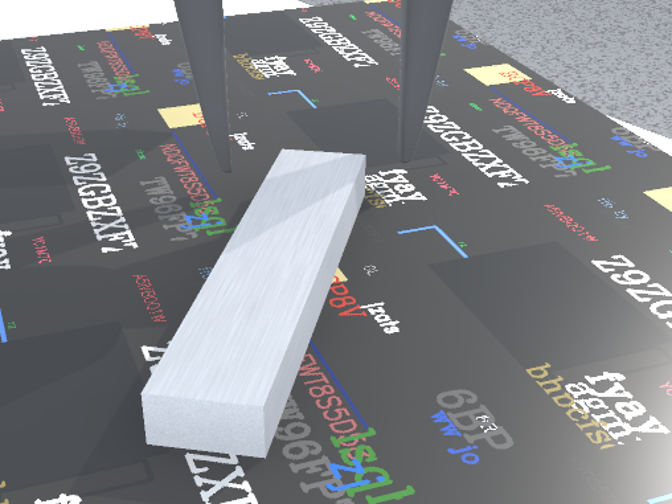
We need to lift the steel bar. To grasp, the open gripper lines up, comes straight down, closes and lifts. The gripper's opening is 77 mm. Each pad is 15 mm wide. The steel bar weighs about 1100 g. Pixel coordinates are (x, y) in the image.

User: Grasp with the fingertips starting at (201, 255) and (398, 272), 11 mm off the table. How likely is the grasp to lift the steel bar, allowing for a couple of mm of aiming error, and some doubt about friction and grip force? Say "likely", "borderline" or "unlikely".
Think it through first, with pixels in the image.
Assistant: Way in: clear.
The fingers overlap it by 8 mm from their tips.
Width at the pads: 37 mm
Once gripped, the pads press on it head-on.
Weight: about 1100 g
Center of mass: (275, 273), 8 mm horizontally from the middle of where it's gripped
The pads can hold that.
Answer: likely
